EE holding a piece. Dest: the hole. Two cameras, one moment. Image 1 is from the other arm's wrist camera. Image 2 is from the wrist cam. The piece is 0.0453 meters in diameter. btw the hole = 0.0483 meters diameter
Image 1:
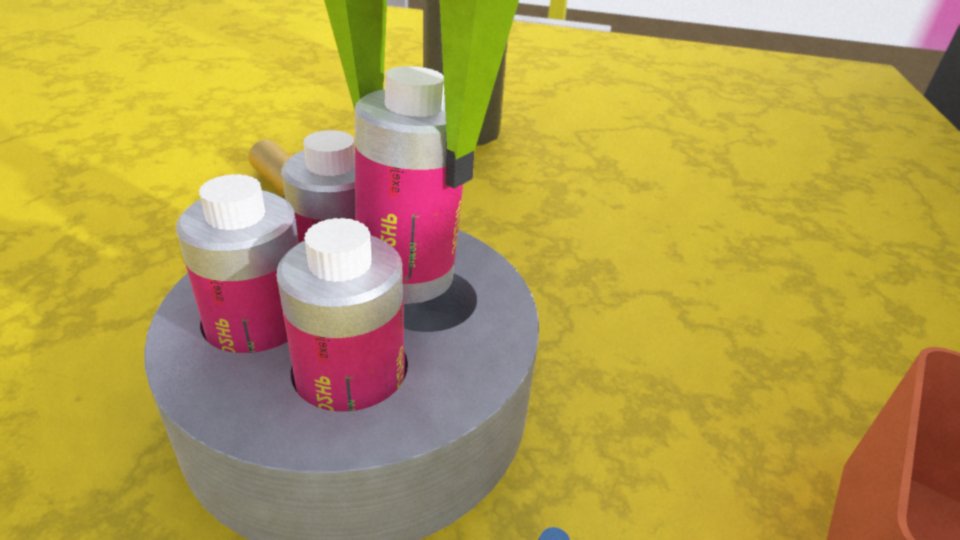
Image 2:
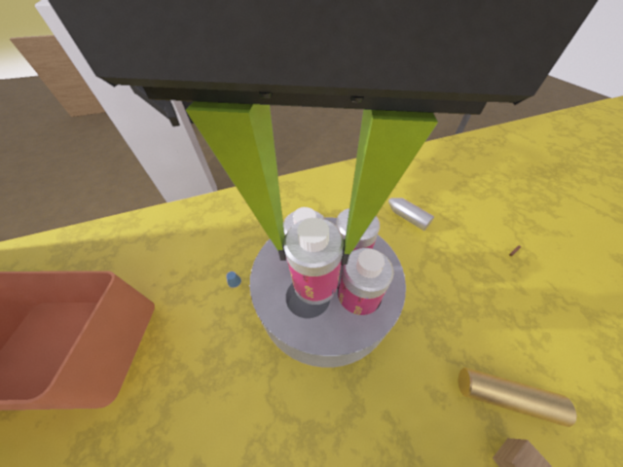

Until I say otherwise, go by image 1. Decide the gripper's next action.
Tilt the piece's back end 3.4 degrees left and 2.0 degrees to the near side, pivoting on its bottom. Shift the piece 11 mm right. Then guide it straight in.
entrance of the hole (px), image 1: (427, 298)
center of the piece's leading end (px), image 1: (404, 276)
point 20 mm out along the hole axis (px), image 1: (427, 264)
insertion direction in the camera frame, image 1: [-0.05, 0.80, 0.59]
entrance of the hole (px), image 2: (308, 296)
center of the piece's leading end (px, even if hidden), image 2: (315, 284)
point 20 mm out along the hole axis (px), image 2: (307, 287)
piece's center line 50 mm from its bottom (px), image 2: (314, 260)
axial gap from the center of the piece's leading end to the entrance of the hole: 13 mm
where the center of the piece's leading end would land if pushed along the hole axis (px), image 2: (315, 289)
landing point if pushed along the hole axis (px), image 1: (404, 298)
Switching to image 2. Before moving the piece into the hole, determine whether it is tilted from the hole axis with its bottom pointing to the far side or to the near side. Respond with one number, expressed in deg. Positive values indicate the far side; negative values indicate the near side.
3.7
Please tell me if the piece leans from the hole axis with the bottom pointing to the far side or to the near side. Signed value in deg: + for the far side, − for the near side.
3.7
